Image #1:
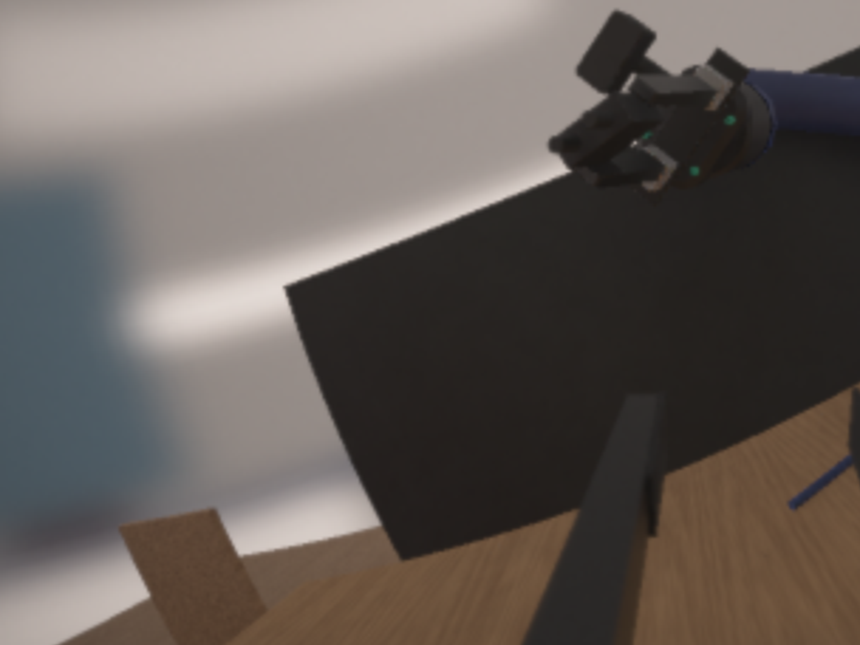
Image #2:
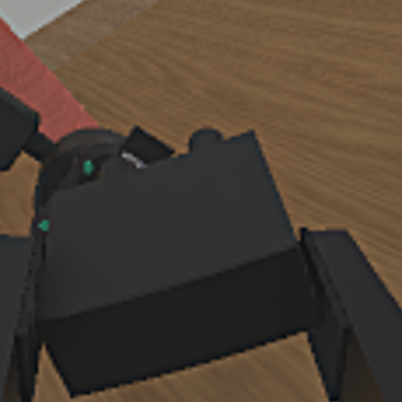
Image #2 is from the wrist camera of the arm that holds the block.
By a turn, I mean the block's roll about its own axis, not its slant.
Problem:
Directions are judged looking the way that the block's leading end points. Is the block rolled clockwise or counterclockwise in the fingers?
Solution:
Counterclockwise

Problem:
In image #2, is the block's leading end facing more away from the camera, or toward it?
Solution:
Away

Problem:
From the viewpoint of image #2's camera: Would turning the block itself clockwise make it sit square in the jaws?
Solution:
Yes

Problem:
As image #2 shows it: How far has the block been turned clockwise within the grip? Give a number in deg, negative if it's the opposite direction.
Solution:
-19
